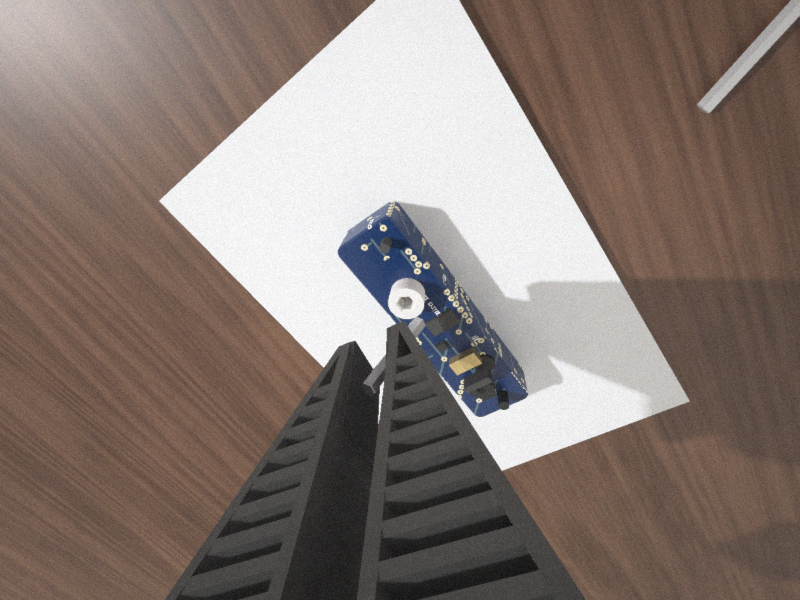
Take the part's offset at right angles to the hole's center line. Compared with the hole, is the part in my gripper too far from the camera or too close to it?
It's too far from the camera.
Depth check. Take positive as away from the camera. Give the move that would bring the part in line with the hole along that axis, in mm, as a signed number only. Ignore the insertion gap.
-4
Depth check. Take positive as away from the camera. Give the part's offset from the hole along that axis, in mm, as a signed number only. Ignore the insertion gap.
+4
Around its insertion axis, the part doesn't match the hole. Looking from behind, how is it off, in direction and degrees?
Clockwise by 12°
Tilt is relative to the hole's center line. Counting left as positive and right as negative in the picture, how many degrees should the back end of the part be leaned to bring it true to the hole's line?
-20°
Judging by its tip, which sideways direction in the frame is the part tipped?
Right
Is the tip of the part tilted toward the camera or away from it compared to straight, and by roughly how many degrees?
Toward the camera, 4°
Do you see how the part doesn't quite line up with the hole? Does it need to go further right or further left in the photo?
It needs to go further left.
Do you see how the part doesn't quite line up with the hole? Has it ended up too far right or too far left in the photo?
It's ended up too far right.
